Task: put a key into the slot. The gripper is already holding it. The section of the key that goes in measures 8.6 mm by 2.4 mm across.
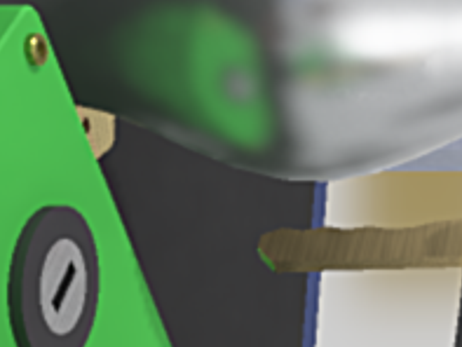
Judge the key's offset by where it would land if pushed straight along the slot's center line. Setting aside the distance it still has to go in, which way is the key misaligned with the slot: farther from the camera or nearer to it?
Nearer
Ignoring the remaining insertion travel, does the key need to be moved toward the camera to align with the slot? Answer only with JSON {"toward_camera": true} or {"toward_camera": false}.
{"toward_camera": false}
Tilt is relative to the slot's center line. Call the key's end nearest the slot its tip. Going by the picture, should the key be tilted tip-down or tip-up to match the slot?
tip-up
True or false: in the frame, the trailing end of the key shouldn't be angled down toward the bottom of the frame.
False
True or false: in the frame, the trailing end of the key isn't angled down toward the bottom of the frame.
True
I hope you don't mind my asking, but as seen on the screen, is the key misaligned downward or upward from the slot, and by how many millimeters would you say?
Upward, 6.0 mm
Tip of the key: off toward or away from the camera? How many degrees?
Away, 4.9°
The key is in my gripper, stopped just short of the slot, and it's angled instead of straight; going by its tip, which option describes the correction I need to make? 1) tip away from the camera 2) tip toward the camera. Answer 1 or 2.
2
